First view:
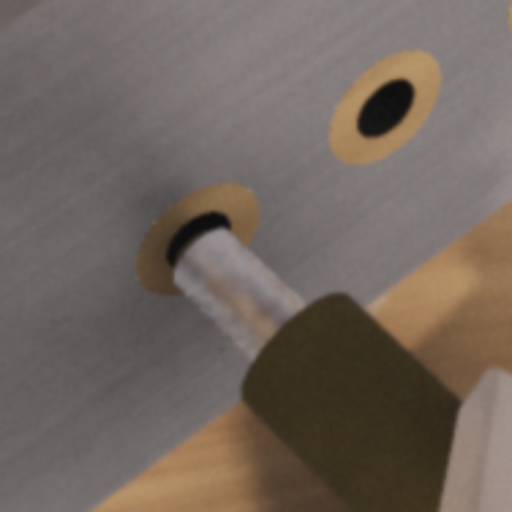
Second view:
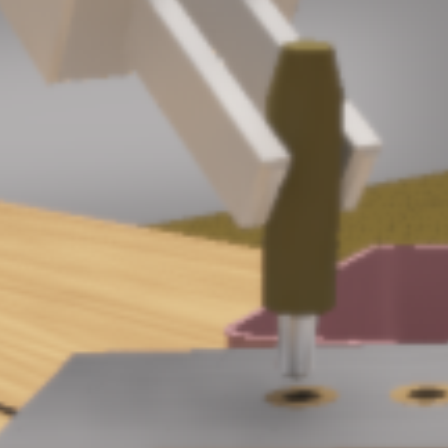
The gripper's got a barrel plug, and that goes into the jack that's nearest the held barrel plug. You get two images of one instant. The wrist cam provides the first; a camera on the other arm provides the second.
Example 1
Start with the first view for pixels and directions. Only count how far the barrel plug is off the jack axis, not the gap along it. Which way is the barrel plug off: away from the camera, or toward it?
toward
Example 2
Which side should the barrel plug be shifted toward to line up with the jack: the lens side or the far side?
the far side
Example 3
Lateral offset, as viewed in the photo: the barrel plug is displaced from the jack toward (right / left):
Left
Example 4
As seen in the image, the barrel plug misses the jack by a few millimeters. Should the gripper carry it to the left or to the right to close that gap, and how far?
To the right, 0.7 mm
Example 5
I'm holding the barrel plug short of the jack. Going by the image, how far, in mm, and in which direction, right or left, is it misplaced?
0.7 mm, left
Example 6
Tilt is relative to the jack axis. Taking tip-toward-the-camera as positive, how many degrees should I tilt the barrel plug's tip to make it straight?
-8 degrees
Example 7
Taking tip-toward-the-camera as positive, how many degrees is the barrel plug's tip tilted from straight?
8 degrees
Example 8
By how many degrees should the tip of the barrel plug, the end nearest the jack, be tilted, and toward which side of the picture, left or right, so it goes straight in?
5° to the right
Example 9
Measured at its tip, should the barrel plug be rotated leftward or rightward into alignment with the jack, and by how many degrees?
Rightward, 5°
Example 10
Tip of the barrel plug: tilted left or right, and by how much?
Left by 5°
